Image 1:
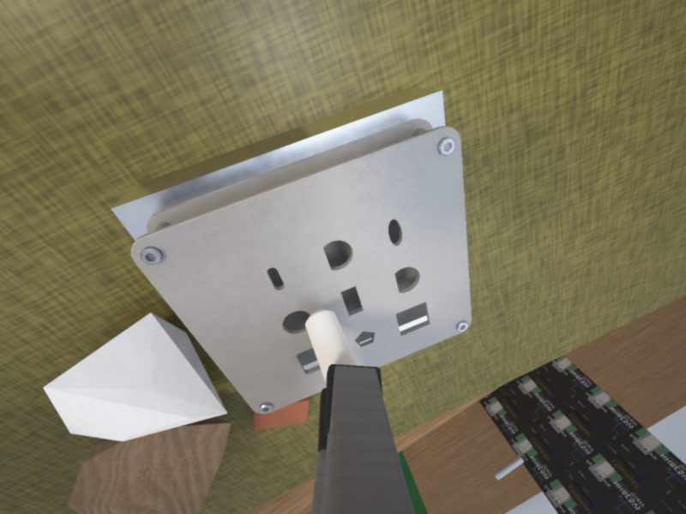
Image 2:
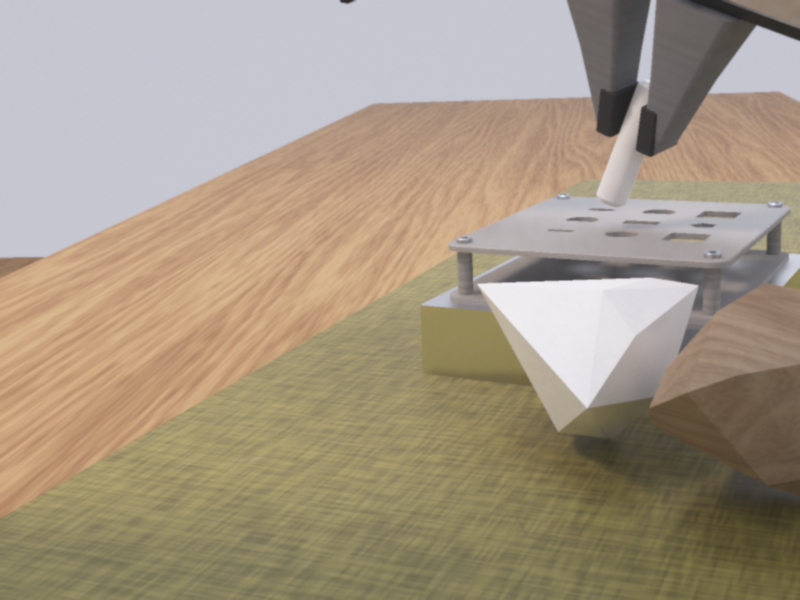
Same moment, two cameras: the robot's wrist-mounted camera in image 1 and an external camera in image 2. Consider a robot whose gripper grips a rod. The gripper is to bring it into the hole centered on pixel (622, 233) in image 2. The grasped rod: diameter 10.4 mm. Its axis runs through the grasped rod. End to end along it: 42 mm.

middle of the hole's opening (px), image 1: (298, 323)
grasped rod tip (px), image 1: (318, 316)
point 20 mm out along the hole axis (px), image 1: (307, 366)
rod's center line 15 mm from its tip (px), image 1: (335, 357)
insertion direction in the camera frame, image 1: [-0.25, -0.49, 0.83]
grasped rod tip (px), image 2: (609, 203)
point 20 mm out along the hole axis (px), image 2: (622, 172)
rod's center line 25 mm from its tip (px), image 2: (636, 132)
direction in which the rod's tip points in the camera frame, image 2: [-0.29, 0.89, 0.35]
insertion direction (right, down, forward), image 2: [0.04, 0.97, 0.24]
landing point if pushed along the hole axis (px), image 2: (609, 228)
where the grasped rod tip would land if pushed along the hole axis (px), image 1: (314, 300)
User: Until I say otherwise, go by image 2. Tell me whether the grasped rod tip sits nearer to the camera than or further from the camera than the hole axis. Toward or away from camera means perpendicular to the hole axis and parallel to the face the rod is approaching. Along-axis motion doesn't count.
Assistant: further
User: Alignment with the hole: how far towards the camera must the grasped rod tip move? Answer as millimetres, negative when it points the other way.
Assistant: 10.3
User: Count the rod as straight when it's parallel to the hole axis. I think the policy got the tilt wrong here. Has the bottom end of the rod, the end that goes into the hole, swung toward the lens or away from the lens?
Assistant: away
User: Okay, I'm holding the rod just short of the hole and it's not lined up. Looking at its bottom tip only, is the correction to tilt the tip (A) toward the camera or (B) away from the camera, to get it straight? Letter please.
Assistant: A
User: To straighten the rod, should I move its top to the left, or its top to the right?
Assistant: Top to the left
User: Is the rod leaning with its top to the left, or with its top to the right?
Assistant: Top to the right
